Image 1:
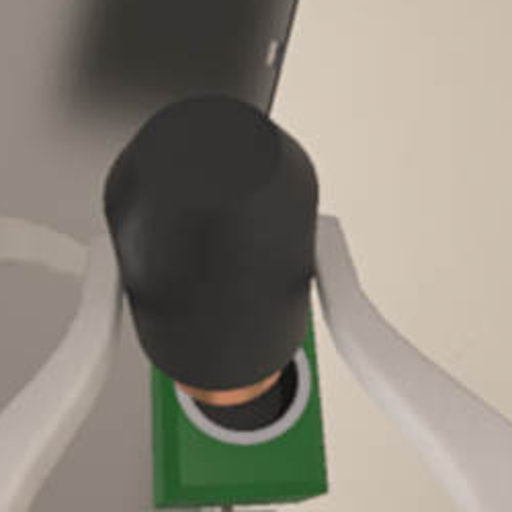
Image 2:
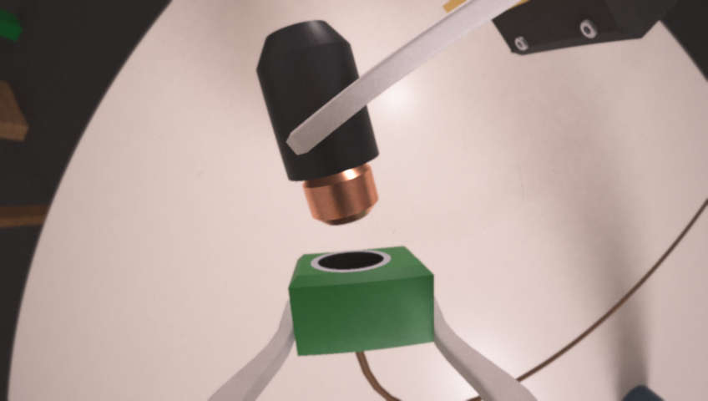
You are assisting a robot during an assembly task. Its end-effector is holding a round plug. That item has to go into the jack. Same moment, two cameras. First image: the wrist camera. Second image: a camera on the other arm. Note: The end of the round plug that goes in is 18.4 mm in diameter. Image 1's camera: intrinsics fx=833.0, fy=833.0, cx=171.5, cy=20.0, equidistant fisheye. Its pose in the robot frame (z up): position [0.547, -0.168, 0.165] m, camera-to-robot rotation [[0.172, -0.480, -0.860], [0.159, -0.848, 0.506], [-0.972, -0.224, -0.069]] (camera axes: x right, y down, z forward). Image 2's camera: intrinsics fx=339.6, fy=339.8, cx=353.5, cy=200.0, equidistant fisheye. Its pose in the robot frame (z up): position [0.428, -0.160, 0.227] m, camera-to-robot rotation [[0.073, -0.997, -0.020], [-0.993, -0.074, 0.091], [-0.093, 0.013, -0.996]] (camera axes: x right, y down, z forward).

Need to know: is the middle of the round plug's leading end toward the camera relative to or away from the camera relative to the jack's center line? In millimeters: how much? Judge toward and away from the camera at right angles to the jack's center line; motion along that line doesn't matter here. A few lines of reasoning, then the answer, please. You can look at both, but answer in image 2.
Image 2: tip at (347, 215), jack at (350, 260)
Image 1: tip at (225, 356), jack at (243, 377)
Let g be the gap along the axis, d the offset away from image 2's camera, and s the offset to the right in image 2
s ≈ 0.0 mm
In image 2 it looks 11.9 mm out along the axis: 0.96 g + 0.27 d = 11.9
In image 1 it looks -4.2 mm across the axis (right is positive): 0.78 d + 0.62 s = -4.2
Solving: g = 13.9 mm, d = -5.4 mm
Answer: toward, 5.4 mm
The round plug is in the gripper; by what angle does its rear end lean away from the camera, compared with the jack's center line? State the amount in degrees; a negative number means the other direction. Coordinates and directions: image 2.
-11
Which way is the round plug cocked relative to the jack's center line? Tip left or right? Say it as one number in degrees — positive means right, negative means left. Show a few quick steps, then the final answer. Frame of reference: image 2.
Tip at (347, 215)
30 mm back along its center line: (316, 104)
If it were straight, that would be at (339, 102)
The difference has a component of 23.0 px left
At about 3.91 px/mm, that's 23.0 / 3.91 = 5.9 mm
Its rear end leans asin(5.9 / 30) = 11° that way, so its tip points right
Answer: 11
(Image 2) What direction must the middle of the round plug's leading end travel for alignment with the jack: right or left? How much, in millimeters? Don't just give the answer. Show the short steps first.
Tip at (347, 215), jack at (350, 260)
Gap along the axis ≈ 13.9 mm
Pushed straight in, it lands at (351, 265)
Its miss has a component of 0.1 px right
Scale that way ≈ 3.57 px/mm
Offset = 0.1 / 3.57 = 0.0 mm
Answer: 0.0 mm
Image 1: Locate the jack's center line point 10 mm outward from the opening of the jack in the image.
(255, 363)
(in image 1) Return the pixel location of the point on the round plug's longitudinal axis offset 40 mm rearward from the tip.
(211, 202)
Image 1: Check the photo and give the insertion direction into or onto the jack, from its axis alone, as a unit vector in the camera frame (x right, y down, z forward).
[-0.11, 0.61, 0.79]
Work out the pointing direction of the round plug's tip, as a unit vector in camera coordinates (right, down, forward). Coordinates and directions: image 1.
[0.09, 0.75, 0.65]
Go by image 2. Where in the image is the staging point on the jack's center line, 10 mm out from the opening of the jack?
(348, 225)
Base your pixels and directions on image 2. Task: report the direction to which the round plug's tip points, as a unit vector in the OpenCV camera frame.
[0.26, 0.92, 0.29]
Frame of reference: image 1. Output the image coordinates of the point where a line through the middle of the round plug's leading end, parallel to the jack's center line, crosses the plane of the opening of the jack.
(211, 377)
